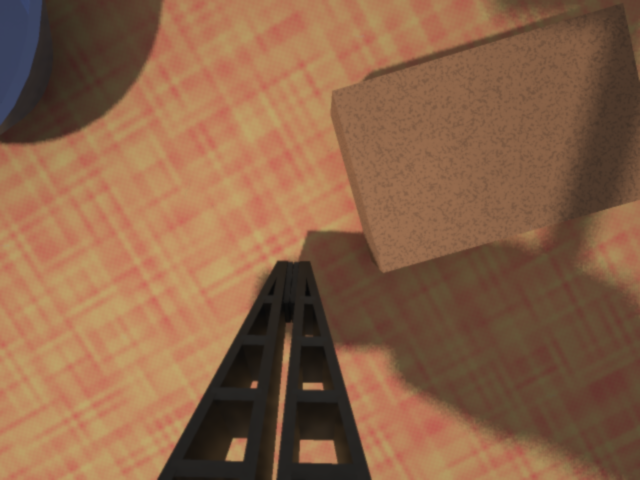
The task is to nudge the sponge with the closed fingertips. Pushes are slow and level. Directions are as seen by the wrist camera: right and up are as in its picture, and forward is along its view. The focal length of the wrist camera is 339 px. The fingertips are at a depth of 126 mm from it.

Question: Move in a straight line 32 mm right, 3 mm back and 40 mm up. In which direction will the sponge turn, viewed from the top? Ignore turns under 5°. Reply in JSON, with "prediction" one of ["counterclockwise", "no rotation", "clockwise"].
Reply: {"prediction": "clockwise"}

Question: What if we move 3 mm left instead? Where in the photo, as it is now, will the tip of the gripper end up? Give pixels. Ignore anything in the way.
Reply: [286, 272]

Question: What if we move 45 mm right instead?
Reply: [415, 272]

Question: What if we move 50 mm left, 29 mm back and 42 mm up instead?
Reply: [111, 134]

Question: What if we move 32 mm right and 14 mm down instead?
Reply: [380, 308]

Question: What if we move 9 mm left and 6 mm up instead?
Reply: [270, 255]
